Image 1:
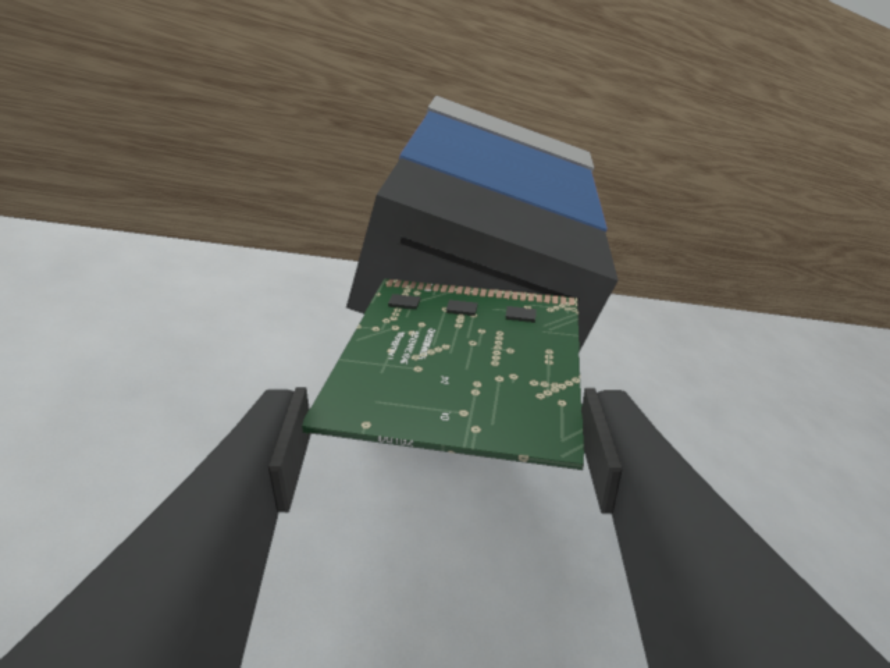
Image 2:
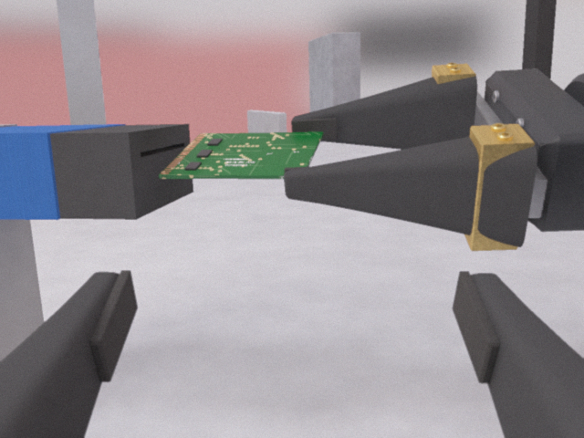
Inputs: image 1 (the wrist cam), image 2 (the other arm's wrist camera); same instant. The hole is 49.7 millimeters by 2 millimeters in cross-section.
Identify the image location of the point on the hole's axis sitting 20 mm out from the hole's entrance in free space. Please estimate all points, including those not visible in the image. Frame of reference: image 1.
(484, 308)
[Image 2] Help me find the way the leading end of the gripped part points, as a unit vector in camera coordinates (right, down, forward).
[-0.97, -0.02, 0.22]
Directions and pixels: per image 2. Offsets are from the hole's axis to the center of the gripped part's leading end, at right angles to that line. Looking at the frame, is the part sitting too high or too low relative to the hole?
Too low
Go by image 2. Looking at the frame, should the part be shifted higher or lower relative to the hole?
Higher
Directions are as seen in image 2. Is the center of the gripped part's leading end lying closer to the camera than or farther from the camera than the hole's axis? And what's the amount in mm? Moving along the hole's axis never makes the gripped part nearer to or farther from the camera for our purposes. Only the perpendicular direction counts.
1.3 mm closer
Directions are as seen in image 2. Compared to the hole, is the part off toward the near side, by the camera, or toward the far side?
Toward the near side, 1.3 mm.
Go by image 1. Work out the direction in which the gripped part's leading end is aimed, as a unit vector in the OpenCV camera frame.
[0.16, -0.50, 0.85]
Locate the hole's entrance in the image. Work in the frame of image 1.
(489, 272)
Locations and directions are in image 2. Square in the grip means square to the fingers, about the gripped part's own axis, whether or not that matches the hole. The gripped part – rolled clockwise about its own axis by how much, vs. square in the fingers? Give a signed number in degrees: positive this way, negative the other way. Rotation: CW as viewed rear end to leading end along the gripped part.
+2
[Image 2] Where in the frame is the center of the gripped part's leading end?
(181, 154)
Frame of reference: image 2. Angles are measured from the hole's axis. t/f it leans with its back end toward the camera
true
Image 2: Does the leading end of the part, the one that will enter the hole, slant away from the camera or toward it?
away
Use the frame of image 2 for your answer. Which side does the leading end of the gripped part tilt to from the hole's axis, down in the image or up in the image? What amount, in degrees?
0°
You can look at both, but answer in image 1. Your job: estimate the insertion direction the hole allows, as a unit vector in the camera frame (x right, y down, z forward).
[0.12, -0.52, 0.85]
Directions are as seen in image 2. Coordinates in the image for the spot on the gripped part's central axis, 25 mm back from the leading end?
(233, 153)
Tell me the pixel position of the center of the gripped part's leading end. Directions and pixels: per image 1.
(478, 290)
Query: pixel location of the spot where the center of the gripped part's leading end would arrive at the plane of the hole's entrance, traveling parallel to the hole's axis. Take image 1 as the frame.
(481, 276)
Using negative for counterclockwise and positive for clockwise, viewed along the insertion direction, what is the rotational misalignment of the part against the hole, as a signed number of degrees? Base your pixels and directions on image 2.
-16°
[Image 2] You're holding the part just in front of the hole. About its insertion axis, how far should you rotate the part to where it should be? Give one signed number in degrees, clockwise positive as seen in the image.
+16°
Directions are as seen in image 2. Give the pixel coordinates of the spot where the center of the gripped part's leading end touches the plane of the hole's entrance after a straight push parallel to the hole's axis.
(164, 154)
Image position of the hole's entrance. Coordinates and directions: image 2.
(165, 149)
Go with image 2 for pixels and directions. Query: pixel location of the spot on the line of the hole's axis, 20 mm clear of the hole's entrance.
(206, 148)
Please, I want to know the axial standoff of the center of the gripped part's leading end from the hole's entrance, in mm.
8.2
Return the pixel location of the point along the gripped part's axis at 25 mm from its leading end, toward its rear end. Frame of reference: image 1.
(465, 340)
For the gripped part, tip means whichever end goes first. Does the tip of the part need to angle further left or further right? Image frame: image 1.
Further left
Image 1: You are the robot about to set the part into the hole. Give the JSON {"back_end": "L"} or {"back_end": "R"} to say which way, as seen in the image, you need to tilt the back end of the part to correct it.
{"back_end": "R"}
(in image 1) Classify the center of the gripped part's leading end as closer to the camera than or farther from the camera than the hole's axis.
Farther
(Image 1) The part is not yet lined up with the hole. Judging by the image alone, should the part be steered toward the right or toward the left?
Toward the right
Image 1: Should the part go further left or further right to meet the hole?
right
